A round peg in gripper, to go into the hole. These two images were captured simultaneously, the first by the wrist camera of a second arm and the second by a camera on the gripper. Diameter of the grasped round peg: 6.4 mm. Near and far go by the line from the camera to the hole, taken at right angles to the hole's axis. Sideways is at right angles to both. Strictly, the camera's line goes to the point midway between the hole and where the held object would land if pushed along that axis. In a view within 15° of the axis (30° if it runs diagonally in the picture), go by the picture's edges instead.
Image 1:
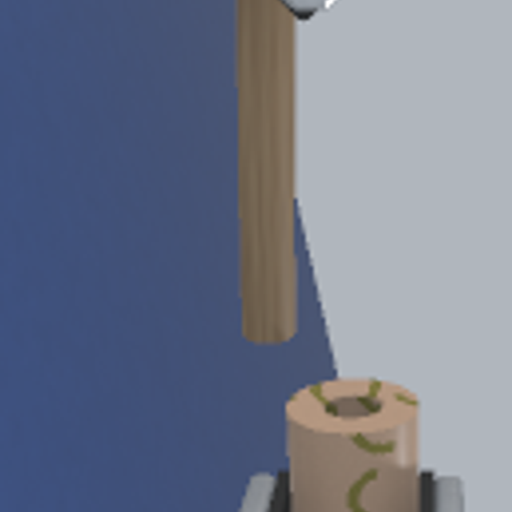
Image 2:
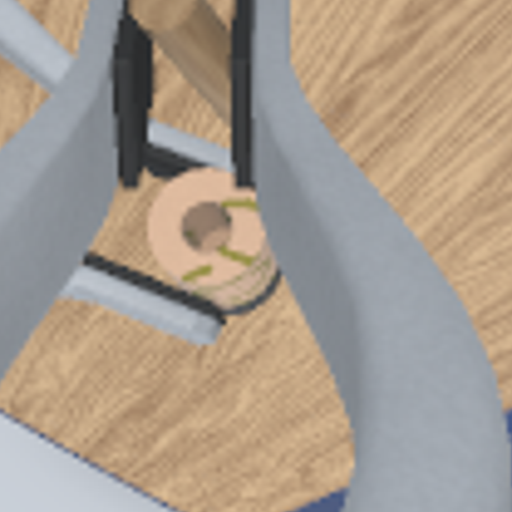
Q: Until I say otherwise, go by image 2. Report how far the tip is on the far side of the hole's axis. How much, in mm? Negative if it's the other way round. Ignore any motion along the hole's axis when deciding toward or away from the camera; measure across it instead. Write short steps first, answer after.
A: Image 2: tip at (293, 162), hole at (206, 225)
Image 1: tip at (268, 331), hole at (352, 404)
Let g be the gap along the axis, d the offset away from image 2's camera, and s the offset to the right in image 2
s ≈ 13.5 mm
In image 2 it looks 0.7 mm out along the axis: 0.27 g + 0.95 d - 0.12 s = 0.7
In image 1 it looks 9.1 mm out along the axis: 0.91 g - 0.28 d + 0.3 s = 9.1
Solving: g = 5.8 mm, d = 0.8 mm
Final answer: 0.8
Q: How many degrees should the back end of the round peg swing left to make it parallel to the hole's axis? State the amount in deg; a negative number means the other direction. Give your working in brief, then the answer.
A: Tip at (293, 162)
50 mm back along its center line: (182, 23)
If it were straight, that would be at (244, 20)
The difference has a component of 56.9 px left
At about 10.57 px/mm, that's 56.9 / 10.57 = 5.4 mm
Its back end leans asin(5.4 / 50) = 6° that way, so its tip points right
Final answer: -6
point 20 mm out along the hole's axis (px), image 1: (349, 238)
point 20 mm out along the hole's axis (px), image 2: (180, 186)
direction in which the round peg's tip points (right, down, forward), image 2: [0.17, 0.38, 0.91]
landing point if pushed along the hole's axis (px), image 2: (297, 174)
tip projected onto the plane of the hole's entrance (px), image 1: (271, 376)
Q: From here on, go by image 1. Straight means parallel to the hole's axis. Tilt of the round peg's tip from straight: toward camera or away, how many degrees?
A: Away, 7°
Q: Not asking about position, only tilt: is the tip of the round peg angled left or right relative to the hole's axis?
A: left
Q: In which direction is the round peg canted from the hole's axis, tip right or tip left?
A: left
